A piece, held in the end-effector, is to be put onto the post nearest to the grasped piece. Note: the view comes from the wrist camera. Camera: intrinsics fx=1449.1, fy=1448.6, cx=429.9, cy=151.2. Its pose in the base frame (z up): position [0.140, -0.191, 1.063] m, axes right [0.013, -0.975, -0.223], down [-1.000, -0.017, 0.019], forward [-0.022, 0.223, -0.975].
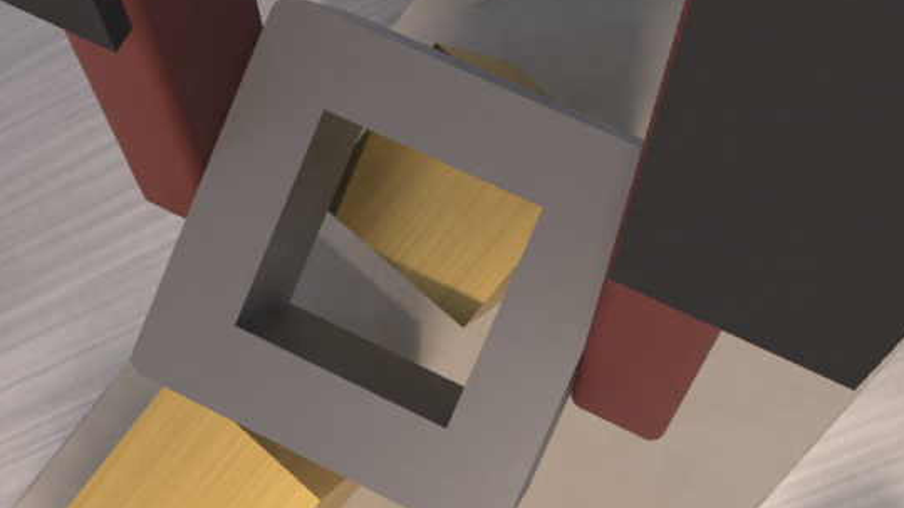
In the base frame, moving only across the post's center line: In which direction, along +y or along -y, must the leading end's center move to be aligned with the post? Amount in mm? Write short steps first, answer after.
Move right ≈ 1.3 mm, along [0.01, -1.00, 0.00]
Move toward the bottom of the picture ≈ -7.6 mm, along [-1.00, -0.01, 0.00]
y: 1.3 × -1.0 + -7.6 × -0.01 = -1.2 mm
So: -y, 1.2 mm
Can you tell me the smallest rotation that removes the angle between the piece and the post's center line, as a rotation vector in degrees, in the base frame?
[0, 1, 0]
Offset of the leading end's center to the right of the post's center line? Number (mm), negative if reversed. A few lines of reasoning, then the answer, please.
Leading end at (424, 250), post at (449, 185)
Gap along the axis ≈ 8.4 mm
Pushed straight on, it lands at (439, 245)
Its miss has a component of 9.9 px left
Scale that way ≈ 7.7 px/mm
Offset = 9.9 / 7.7 = 1.3 mm
So: -1.3
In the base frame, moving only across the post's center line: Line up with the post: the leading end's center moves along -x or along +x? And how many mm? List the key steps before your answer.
Move right ≈ 1.3 mm, along [0.01, -1.00, 0.00]
Move toward the bottom of the picture ≈ -7.6 mm, along [-1.00, -0.01, 0.00]
x: 1.3 × 0.01 + -7.6 × -1.0 = 7.6 mm
So: +x, 7.6 mm
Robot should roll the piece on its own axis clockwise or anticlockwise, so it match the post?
clockwise
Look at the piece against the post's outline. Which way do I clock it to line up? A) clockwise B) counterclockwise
A
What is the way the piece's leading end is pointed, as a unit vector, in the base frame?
[0.01, 0.01, -1.00]
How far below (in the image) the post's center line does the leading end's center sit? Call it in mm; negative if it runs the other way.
7.6
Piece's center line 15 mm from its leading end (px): (394, 263)
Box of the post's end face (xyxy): [312, 42, 592, 328]
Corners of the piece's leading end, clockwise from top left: (329, 2), (677, 153), (521, 503), (190, 340)
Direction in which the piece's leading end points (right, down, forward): [0.22, -0.03, 0.98]
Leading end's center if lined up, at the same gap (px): (434, 188)
